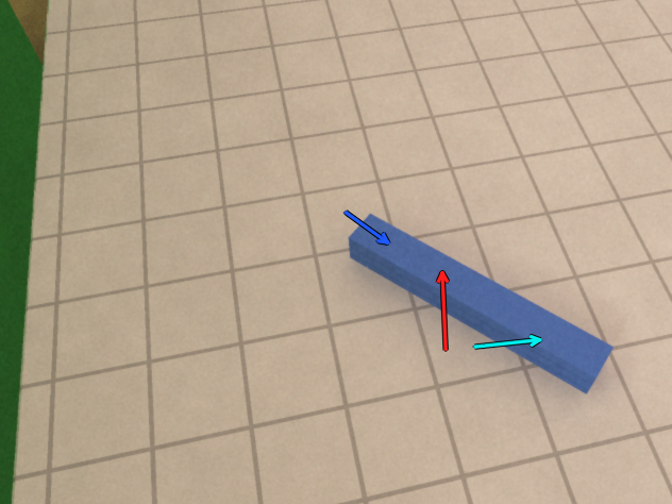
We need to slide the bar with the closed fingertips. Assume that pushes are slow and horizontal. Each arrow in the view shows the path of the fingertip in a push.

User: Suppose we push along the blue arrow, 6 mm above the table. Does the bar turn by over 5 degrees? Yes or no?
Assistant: No
